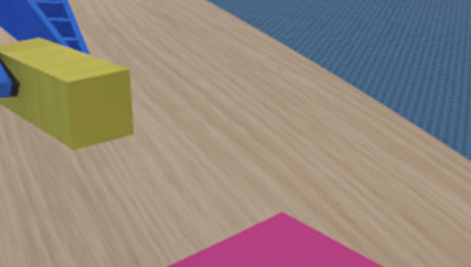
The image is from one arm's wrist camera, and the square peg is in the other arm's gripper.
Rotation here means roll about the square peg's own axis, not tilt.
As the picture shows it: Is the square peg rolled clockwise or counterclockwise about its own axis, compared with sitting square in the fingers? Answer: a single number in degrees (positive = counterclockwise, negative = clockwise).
+11

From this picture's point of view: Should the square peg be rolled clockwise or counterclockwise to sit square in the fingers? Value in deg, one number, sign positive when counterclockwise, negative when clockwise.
-11

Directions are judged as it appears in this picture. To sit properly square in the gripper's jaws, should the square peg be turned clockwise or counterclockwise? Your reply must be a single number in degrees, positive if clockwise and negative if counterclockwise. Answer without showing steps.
+11

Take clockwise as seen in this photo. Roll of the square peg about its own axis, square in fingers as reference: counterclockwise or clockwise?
Counterclockwise
